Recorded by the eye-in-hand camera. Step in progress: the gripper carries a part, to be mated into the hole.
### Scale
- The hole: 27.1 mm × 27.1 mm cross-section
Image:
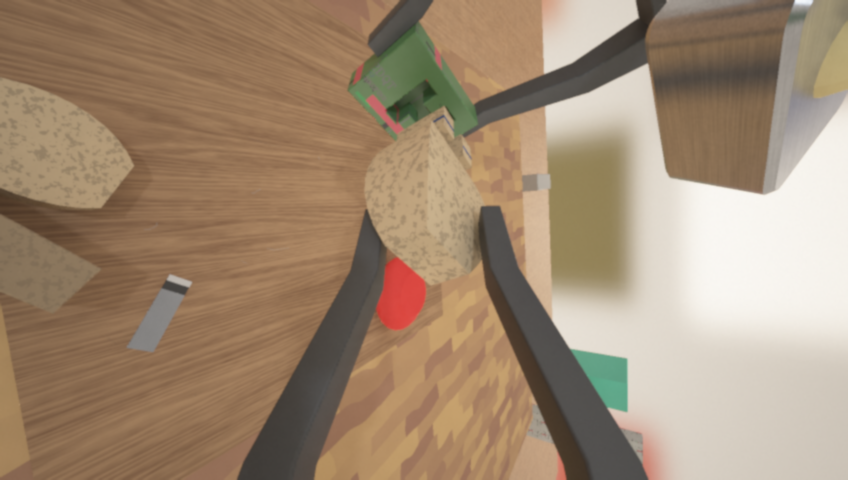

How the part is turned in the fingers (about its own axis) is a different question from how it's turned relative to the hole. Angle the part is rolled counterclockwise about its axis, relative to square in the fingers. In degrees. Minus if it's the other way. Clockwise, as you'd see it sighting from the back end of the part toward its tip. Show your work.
Across its tip, its midline runs from [414, 150] to [456, 127]
Square in the fingers, that would run from [409, 139] to [459, 139]
So it's rolled about 31° counterclockwise
=> +31
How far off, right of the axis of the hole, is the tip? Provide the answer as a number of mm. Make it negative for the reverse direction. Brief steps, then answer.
Tip at [434, 139], hole at [420, 115]
Gap along the axis ≈ 20.7 mm
Pushed straight in, it lands at [433, 117]
Its miss has a component of 13.0 px right
Scale that way ≈ 1.83 px/mm
Offset = 13.0 / 1.83 = 7.1 mm
=> +7.1
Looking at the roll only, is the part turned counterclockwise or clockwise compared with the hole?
Clockwise
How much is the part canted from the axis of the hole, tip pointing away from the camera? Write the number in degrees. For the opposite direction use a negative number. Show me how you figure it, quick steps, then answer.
If it were straight, the part would be seen about 34° from end-on
It's seen about 33° from end-on
Its back end leans 34 - 33 = 1° towards the camera, so its tip points away from the camera
=> +1
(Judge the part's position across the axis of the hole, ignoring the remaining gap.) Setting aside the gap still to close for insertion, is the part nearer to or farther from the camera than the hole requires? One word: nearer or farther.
farther
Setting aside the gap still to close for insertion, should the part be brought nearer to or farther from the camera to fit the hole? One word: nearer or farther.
nearer
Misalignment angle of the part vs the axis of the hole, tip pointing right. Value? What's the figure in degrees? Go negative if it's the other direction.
+3
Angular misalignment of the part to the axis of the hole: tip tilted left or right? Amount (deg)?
Right, 3°
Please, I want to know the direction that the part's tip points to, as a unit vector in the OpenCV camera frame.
[0.05, -0.77, 0.64]
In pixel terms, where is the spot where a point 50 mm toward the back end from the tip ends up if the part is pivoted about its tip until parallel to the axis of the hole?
[438, 211]
